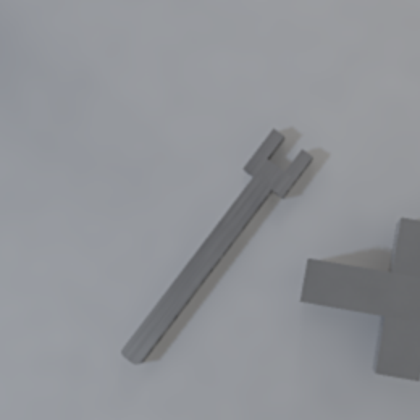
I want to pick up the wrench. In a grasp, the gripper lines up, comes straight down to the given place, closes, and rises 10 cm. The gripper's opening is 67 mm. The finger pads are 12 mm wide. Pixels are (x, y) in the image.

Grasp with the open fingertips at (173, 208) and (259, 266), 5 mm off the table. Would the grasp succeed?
Yes
